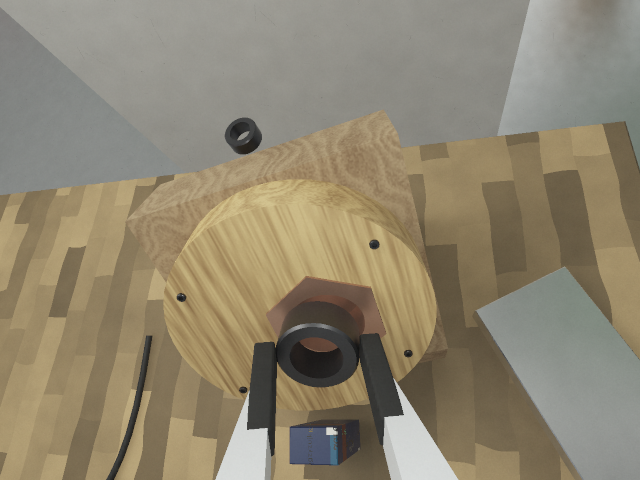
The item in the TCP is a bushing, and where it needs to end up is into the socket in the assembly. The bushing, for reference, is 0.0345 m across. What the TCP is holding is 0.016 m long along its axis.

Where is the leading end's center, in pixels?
(320, 333)
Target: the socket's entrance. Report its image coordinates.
(326, 324)
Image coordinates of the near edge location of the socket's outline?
(327, 294)
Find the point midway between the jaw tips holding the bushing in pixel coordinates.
(317, 350)
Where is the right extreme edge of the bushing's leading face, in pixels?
(359, 335)
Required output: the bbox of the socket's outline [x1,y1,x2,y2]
[288, 295, 364, 351]
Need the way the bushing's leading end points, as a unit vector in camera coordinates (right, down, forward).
[0.10, -0.45, 0.89]
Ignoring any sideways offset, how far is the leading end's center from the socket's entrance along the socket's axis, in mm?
6 mm
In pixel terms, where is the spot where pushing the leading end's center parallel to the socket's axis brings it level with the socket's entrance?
(320, 323)
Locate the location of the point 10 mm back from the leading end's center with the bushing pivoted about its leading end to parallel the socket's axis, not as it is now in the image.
(319, 350)
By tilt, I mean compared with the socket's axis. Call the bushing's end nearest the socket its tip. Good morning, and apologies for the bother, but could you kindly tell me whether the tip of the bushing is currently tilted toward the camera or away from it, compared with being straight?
Away
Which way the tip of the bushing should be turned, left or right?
It should be turned to the left.
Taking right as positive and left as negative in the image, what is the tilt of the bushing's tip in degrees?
5°
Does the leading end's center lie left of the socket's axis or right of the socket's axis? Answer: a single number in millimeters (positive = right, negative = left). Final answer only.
-3
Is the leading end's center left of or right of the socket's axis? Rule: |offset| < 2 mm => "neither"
left
